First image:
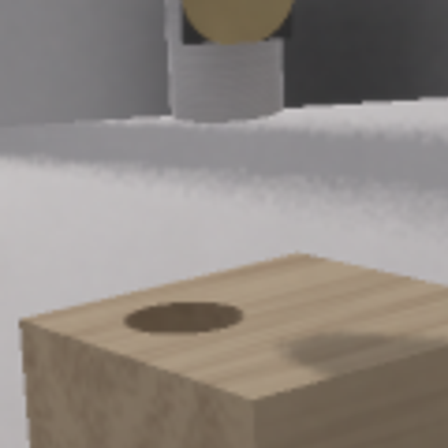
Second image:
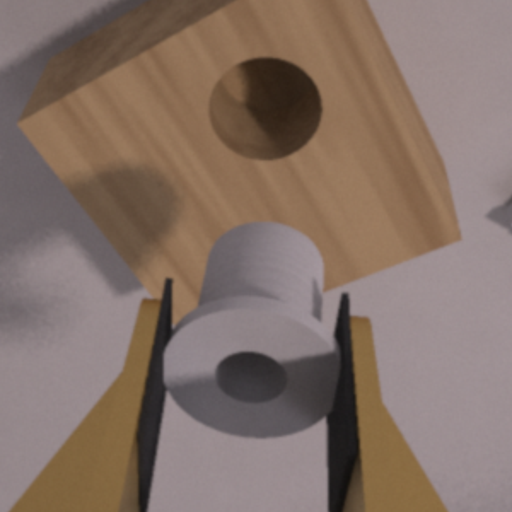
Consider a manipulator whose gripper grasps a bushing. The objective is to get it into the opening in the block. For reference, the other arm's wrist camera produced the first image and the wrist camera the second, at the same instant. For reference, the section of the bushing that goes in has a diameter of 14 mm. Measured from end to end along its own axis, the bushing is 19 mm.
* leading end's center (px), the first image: (227, 111)
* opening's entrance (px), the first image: (183, 317)
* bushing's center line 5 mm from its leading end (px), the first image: (225, 72)
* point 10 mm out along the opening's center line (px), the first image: (179, 242)
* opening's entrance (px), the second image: (265, 111)
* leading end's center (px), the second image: (264, 269)
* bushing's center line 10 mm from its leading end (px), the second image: (257, 324)
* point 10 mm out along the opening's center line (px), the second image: (262, 147)
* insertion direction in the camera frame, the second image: [0.11, -0.66, 0.74]
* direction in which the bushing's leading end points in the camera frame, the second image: [0.15, -0.66, 0.74]
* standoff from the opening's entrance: 26.4 mm
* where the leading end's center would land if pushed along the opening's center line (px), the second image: (271, 156)
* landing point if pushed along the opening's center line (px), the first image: (238, 310)
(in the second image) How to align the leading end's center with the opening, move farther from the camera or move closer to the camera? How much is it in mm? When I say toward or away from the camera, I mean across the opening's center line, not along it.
7.1 mm closer
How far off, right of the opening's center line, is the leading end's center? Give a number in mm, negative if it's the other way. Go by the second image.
+1.3
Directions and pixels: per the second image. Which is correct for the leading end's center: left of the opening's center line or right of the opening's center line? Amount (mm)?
1.3 mm right
